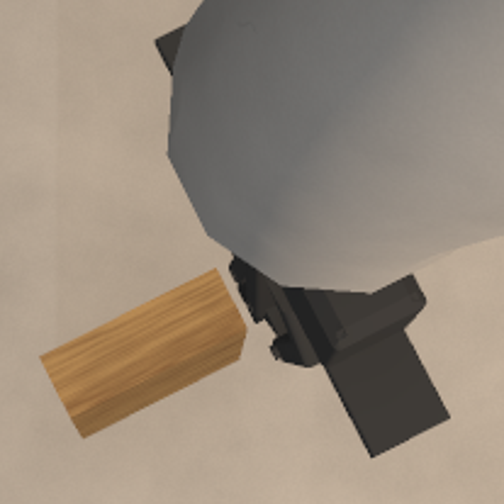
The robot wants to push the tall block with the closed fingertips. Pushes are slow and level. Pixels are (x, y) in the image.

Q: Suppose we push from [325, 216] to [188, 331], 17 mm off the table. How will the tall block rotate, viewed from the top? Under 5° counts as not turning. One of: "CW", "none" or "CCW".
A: none
